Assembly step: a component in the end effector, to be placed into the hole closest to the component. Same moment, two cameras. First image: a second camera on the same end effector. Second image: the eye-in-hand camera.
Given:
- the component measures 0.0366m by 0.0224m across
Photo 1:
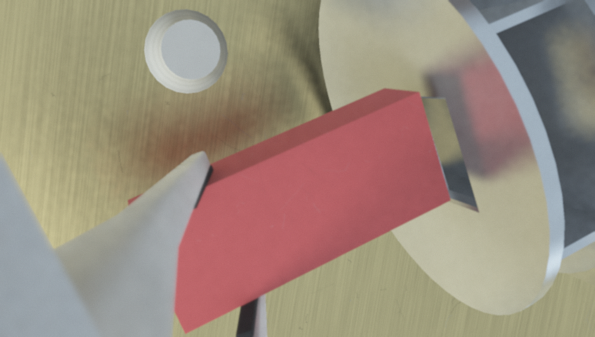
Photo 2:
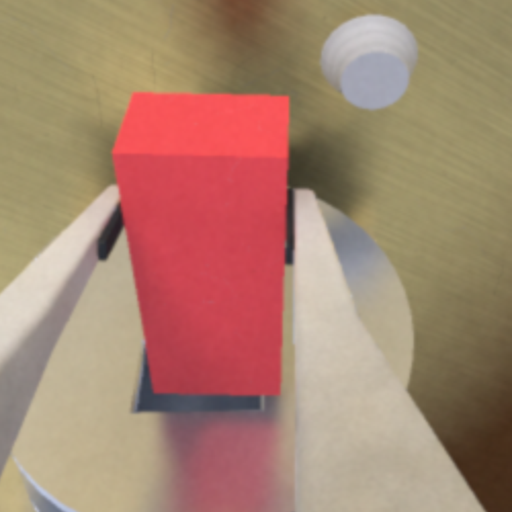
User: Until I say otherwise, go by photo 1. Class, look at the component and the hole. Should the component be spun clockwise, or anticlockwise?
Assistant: anticlockwise

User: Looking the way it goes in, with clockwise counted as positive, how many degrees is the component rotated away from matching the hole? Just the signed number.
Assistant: +2.4

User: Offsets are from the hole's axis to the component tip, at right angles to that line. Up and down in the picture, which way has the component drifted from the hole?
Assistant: Up

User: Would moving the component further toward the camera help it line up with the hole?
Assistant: No

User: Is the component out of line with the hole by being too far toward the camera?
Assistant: Yes
